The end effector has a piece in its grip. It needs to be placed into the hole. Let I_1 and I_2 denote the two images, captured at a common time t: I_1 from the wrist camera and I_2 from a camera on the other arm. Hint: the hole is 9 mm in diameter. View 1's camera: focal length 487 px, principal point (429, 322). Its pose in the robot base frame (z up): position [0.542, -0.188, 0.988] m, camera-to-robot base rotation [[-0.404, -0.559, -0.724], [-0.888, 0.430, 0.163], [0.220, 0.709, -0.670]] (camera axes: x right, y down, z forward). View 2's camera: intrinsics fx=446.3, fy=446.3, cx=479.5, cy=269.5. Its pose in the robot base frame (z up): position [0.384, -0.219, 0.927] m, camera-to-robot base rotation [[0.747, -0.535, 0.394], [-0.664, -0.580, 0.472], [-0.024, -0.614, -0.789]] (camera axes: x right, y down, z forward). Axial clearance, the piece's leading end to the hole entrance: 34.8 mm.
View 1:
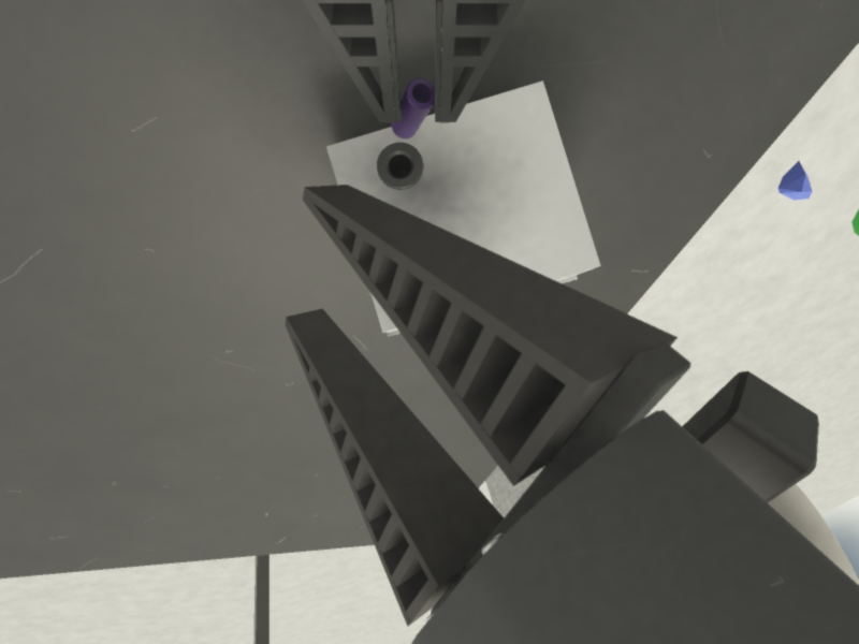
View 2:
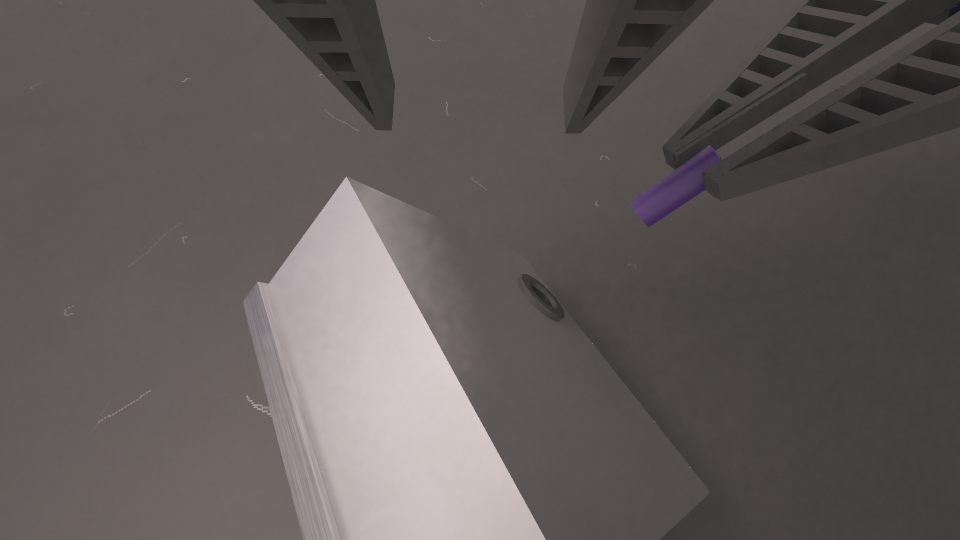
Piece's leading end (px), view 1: (404, 125)
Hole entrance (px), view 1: (399, 165)
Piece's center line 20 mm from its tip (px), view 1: (419, 97)
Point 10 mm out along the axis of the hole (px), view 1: (398, 155)
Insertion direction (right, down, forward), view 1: [0.00, 0.02, 1.00]
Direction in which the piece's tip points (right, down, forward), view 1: [-0.26, -0.01, 0.97]
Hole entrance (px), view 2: (543, 294)
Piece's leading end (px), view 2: (640, 214)
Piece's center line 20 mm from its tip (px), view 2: (711, 164)
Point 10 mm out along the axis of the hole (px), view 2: (567, 270)
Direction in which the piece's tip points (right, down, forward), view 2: [-0.68, 0.53, 0.51]
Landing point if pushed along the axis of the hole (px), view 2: (548, 302)
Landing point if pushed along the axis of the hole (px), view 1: (409, 163)
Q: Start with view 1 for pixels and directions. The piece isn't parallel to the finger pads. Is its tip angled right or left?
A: Left
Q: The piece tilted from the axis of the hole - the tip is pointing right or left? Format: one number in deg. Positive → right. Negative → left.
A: -14
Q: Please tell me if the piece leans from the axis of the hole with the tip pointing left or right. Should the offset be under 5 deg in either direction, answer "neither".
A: Left
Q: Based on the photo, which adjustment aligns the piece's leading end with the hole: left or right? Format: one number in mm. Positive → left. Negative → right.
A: 4
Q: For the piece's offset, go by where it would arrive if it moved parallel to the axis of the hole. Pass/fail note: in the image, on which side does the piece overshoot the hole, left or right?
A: Right
